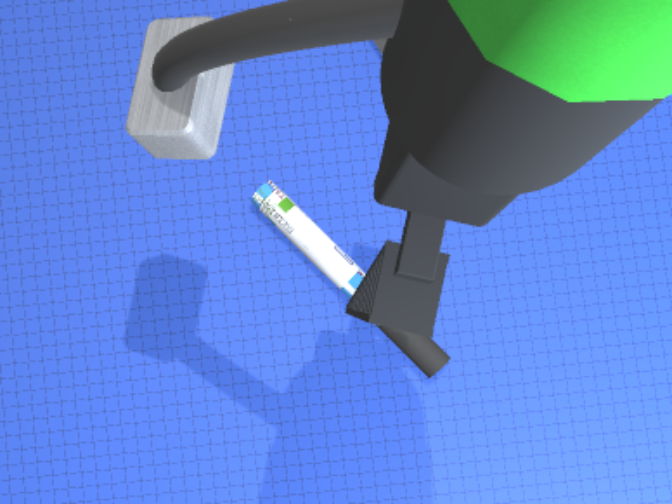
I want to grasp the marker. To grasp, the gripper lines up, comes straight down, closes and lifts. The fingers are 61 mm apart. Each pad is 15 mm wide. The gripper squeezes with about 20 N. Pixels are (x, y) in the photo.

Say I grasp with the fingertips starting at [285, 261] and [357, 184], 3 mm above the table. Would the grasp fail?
No
